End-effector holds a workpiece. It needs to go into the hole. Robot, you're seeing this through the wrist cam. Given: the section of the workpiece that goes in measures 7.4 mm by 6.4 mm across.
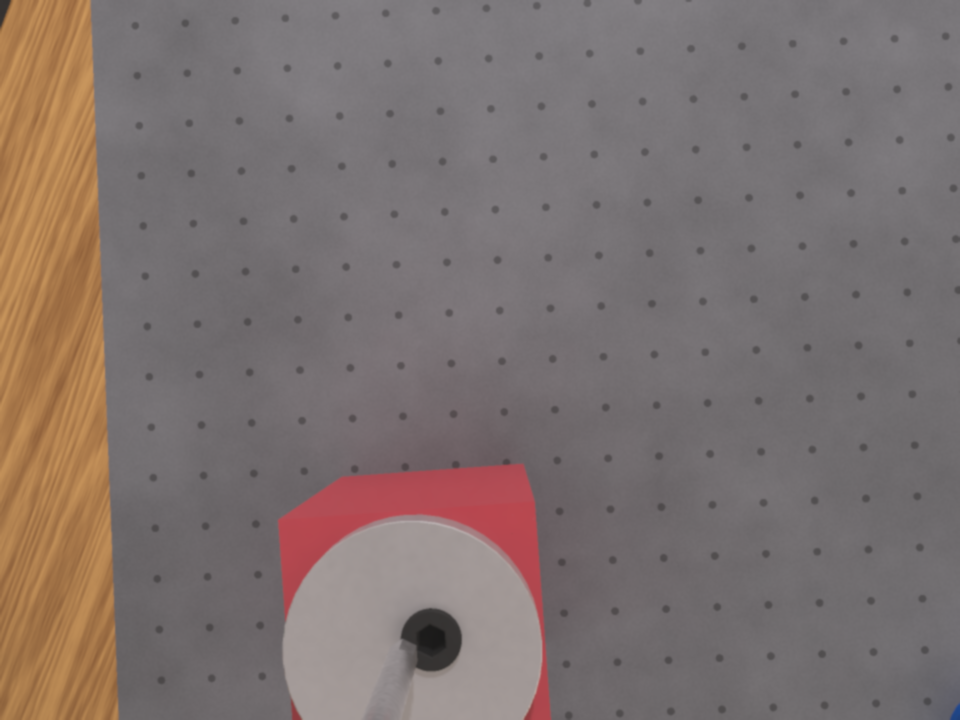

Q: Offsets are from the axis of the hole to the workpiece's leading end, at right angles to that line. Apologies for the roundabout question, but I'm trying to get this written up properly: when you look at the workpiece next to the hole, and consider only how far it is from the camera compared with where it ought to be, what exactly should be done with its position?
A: Move it closer to the camera
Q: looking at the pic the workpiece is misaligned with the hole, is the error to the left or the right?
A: to the left
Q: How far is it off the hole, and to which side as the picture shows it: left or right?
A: 6 mm to the left
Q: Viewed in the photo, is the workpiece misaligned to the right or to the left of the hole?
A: Left
